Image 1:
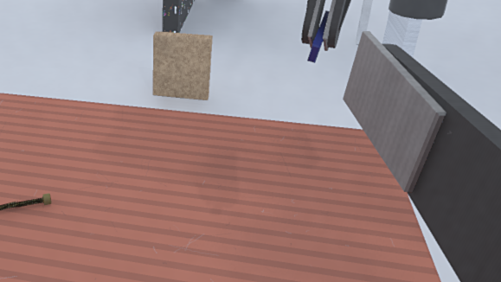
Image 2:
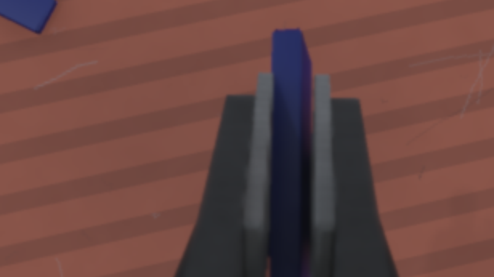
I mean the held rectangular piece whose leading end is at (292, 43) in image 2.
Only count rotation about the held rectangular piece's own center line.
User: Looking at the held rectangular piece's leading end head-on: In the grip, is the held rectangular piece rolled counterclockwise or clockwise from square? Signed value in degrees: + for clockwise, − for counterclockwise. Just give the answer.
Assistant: +9

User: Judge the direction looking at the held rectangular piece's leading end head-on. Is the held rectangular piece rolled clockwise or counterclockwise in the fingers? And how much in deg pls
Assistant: Clockwise, 9 degrees
